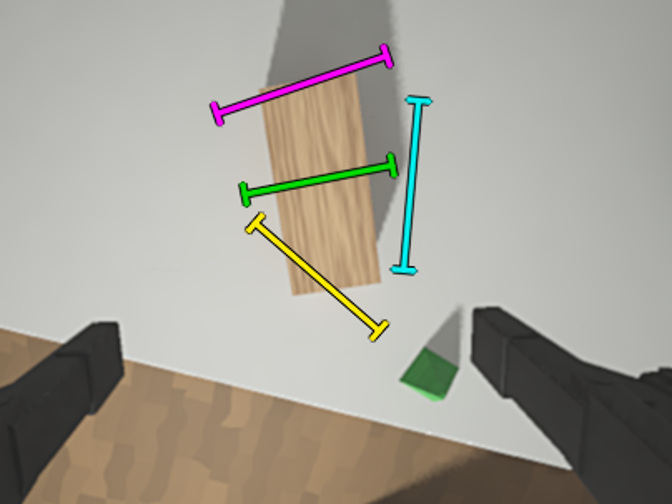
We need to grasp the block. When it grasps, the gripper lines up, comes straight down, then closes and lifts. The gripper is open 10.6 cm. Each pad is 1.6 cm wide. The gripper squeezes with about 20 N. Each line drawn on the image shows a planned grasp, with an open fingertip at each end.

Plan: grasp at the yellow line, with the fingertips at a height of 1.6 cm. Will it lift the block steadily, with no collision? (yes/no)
no
